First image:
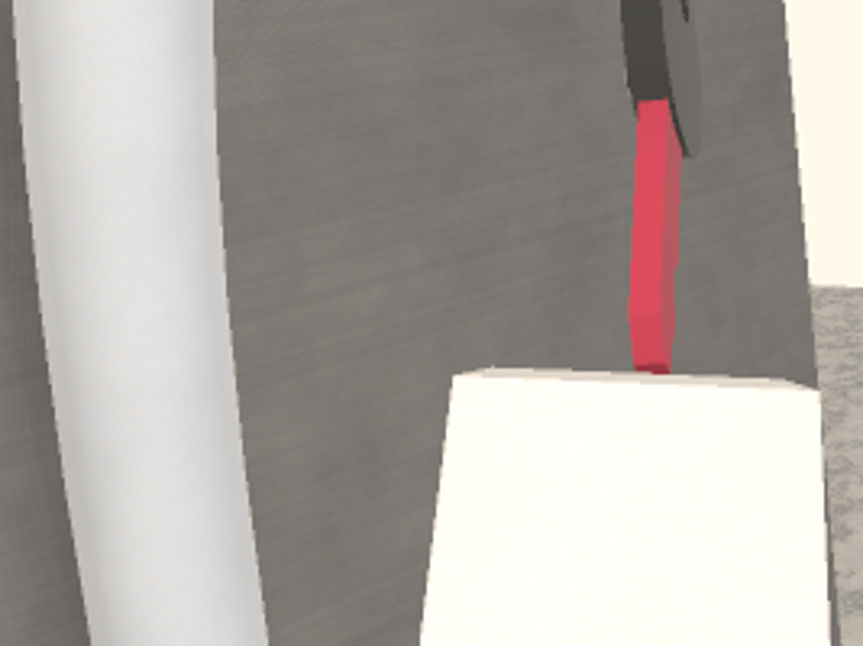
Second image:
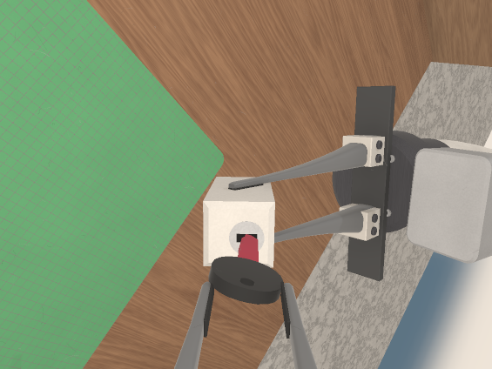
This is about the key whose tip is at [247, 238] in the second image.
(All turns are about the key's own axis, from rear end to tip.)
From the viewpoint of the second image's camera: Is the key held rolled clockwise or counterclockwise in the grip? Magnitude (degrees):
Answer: clockwise, 13.5 degrees
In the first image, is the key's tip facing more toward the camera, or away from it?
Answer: toward
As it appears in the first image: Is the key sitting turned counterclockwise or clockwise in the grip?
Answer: counterclockwise
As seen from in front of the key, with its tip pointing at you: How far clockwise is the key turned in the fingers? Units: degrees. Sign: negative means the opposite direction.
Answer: -13.5
